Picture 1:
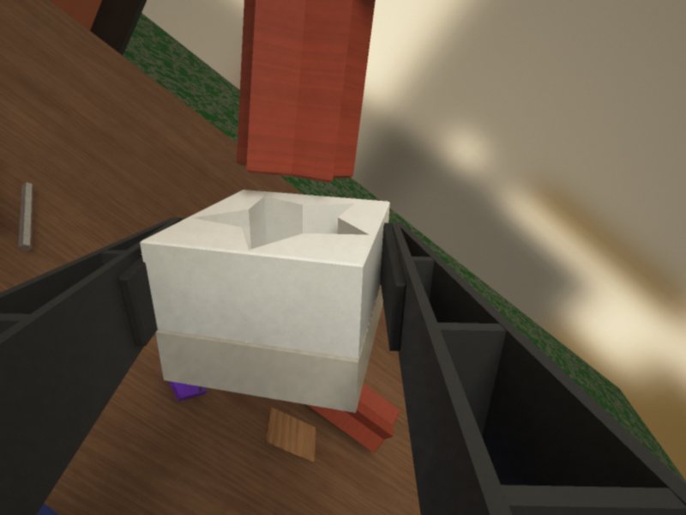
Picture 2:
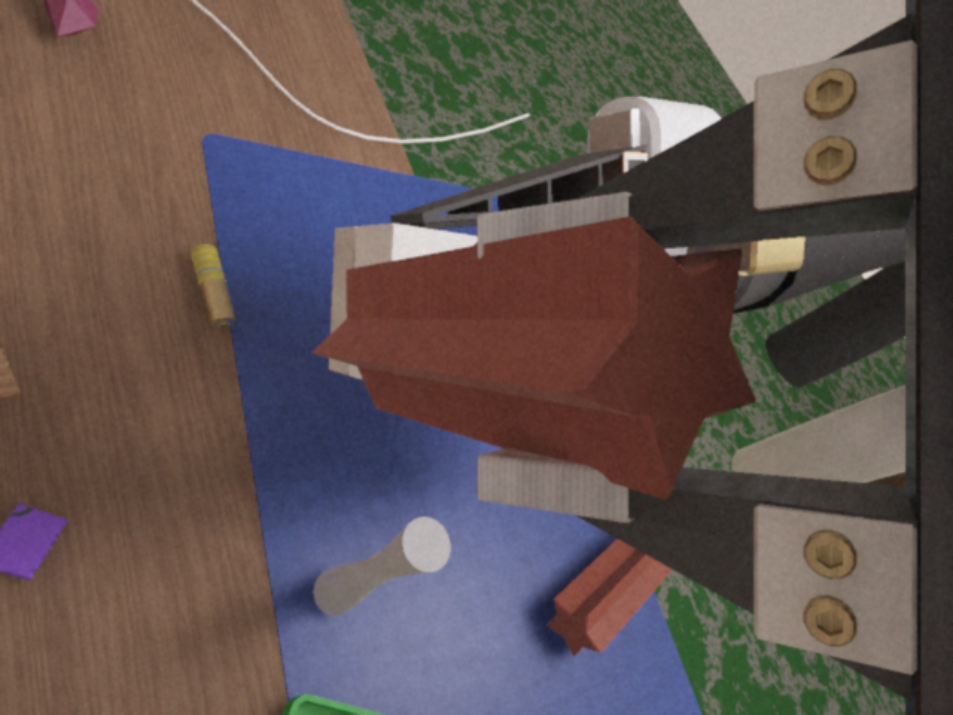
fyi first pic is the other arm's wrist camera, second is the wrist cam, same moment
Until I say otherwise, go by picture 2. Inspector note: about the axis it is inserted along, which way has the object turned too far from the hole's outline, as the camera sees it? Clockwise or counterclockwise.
clockwise

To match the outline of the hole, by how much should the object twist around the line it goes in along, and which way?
Anticlockwise, 22°.

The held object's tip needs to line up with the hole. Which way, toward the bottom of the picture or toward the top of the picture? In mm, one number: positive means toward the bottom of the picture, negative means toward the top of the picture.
-10

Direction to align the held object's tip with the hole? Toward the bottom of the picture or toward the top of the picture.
up

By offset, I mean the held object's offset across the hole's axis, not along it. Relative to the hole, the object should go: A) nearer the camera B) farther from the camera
B

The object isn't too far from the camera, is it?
No, it isn't.

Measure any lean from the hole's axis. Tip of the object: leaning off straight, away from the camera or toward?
Away

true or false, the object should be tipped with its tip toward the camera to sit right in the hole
true
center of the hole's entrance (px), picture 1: x=287, y=217
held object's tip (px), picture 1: x=293, y=173
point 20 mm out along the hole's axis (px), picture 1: x=285, y=134
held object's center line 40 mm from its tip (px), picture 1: x=306, y=32
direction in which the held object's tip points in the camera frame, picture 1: [-0.13, 0.95, 0.28]
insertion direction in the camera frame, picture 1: [-0.03, 0.92, 0.38]
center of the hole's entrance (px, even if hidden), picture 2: x=455, y=309
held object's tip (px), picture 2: x=381, y=335
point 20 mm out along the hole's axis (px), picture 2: x=498, y=313
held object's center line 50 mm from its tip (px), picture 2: x=481, y=341
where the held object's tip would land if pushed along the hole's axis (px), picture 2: x=371, y=333
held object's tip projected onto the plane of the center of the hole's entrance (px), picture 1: x=294, y=189
